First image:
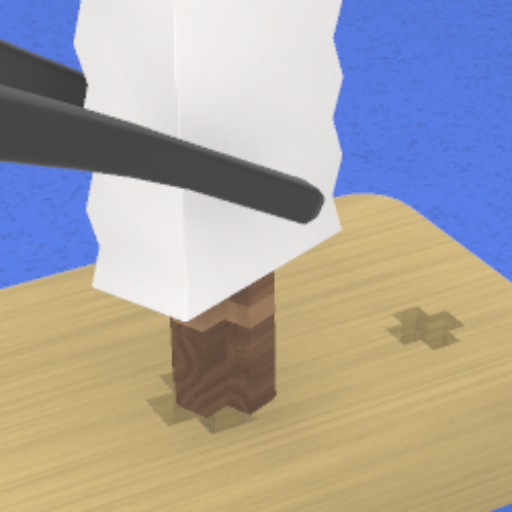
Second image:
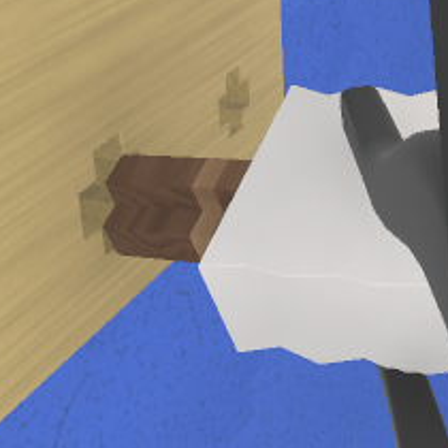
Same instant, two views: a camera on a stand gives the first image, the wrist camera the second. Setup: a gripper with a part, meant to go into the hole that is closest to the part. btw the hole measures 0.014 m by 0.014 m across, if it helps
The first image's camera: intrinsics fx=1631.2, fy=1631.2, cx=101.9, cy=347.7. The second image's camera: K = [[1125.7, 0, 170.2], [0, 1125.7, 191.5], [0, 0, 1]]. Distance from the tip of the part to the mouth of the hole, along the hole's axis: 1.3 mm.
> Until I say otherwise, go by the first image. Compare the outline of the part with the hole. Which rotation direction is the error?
Counterclockwise
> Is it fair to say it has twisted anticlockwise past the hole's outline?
Yes
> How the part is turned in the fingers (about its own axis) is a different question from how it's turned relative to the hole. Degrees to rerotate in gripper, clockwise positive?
+21°
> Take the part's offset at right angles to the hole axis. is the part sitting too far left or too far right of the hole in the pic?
too far right
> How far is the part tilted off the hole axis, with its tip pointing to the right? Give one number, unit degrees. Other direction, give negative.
3
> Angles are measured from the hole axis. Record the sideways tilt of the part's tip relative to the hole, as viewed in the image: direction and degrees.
Right, 3°
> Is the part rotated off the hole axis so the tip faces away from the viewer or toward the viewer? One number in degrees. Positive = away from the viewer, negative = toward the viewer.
-5
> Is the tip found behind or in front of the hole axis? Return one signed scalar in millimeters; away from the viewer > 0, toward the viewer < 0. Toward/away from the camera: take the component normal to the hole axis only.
-0.8
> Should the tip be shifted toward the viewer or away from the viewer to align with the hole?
away
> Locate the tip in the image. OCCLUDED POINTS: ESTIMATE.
(224, 391)
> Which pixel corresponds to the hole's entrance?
(206, 395)
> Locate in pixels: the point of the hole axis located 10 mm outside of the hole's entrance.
(207, 330)
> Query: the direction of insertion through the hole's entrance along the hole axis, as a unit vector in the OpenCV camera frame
[0.02, 0.83, 0.56]
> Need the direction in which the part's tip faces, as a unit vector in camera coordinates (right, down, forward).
[0.06, 0.87, 0.49]
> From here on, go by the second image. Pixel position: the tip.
(130, 204)
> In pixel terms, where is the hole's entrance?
(113, 194)
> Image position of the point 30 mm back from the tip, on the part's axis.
(357, 221)
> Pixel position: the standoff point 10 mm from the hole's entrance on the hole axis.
(184, 206)
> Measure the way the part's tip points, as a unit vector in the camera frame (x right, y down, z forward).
[-0.86, -0.06, 0.51]
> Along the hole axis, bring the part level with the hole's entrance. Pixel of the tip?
(121, 202)
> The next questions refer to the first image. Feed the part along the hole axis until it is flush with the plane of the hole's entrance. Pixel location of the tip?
(223, 400)
